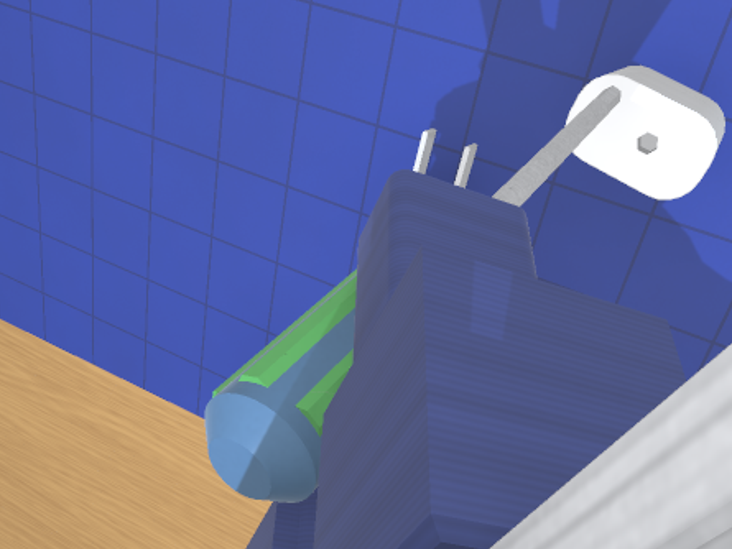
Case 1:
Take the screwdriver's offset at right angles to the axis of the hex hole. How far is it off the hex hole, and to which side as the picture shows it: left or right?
8 mm to the left
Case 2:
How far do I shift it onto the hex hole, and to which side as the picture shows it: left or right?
8 mm to the right
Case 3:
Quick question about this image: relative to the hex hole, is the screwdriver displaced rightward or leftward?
It's displaced leftward.
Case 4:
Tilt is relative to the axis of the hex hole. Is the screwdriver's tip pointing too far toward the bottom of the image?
No
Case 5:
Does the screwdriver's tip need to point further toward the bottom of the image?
Yes
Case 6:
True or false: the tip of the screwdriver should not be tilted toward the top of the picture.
True
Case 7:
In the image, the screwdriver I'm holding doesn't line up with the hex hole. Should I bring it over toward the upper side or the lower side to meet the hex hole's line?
lower
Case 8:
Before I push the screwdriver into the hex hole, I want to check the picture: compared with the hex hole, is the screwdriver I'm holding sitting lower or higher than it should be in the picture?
higher
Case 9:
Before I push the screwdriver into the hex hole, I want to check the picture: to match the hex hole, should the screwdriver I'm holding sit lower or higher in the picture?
lower
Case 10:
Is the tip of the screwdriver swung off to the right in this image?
Yes.
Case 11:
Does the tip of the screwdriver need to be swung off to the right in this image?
No.
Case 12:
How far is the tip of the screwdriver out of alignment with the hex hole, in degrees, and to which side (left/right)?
5 degrees, right
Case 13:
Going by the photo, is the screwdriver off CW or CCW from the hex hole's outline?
It's off 8° CW.
